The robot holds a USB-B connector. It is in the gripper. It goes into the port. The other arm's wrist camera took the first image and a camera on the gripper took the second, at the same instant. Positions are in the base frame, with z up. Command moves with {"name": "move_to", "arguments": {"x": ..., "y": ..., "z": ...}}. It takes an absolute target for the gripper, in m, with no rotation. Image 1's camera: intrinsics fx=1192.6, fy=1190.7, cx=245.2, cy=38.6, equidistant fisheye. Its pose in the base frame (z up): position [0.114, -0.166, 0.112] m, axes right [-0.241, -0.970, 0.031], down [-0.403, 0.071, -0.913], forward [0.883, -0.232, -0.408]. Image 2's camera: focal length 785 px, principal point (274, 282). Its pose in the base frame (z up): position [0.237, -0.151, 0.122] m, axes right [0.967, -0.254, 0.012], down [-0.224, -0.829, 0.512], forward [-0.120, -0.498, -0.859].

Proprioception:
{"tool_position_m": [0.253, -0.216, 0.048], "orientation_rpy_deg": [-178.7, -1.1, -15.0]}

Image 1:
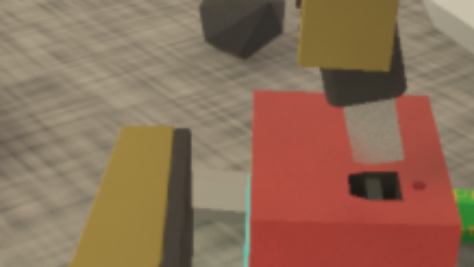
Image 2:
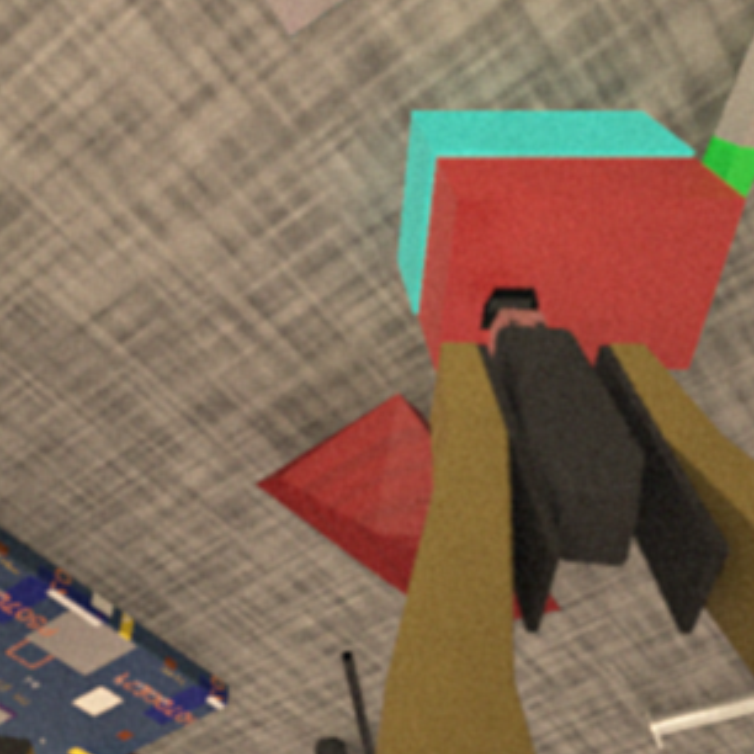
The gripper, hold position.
{"name": "move_to", "arguments": {"x": 0.253, "y": -0.216, "z": 0.048}}
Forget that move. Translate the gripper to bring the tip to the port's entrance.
{"name": "move_to", "arguments": {"x": 0.254, "y": -0.216, "z": 0.041}}
